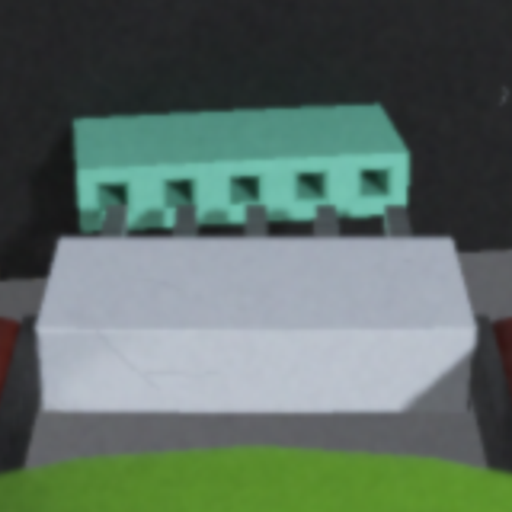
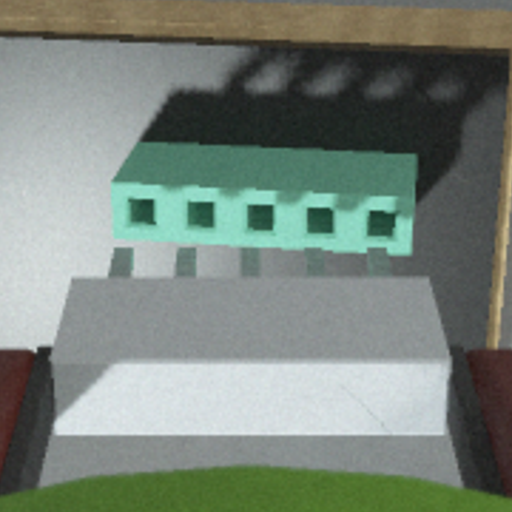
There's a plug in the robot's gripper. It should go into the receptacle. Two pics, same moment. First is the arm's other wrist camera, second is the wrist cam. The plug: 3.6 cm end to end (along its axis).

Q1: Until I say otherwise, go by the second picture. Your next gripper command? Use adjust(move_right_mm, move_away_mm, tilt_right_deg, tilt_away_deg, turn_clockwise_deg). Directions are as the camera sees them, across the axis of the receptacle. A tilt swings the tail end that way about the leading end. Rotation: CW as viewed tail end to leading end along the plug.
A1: adjust(-0.4, -1.2, -8, 2, 0)
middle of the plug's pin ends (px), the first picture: (256, 214)
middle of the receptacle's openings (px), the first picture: (245, 191)
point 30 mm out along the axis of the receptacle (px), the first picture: (283, 306)
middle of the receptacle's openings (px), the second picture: (259, 218)
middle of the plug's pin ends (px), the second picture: (250, 255)
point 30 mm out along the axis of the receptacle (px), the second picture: (225, 317)
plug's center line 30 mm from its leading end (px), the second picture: (250, 369)
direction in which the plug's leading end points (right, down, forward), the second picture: [0.00, -0.45, 0.89]
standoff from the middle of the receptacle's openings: 9.5 mm
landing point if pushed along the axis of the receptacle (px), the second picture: (260, 227)
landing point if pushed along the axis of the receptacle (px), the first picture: (245, 182)
